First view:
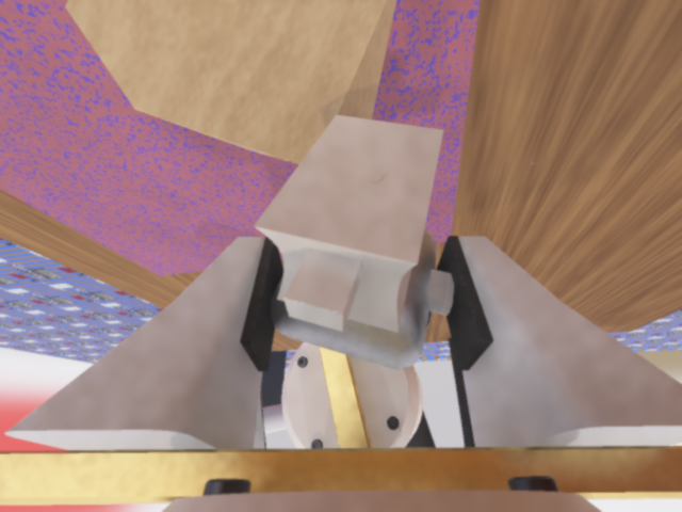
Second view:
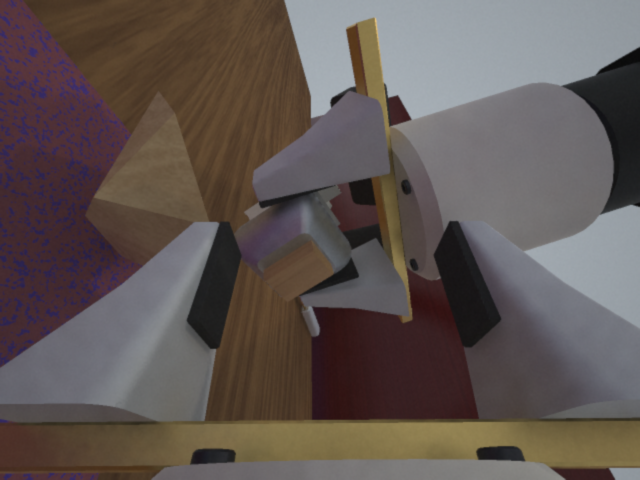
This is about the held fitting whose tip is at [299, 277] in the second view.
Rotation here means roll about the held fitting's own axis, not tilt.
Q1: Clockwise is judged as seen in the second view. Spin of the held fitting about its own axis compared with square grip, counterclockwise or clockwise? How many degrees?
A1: counterclockwise, 17 degrees
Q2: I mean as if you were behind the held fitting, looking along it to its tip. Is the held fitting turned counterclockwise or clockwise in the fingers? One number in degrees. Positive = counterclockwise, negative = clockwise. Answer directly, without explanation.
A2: -17
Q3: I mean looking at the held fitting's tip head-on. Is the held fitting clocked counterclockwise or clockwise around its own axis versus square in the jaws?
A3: counterclockwise
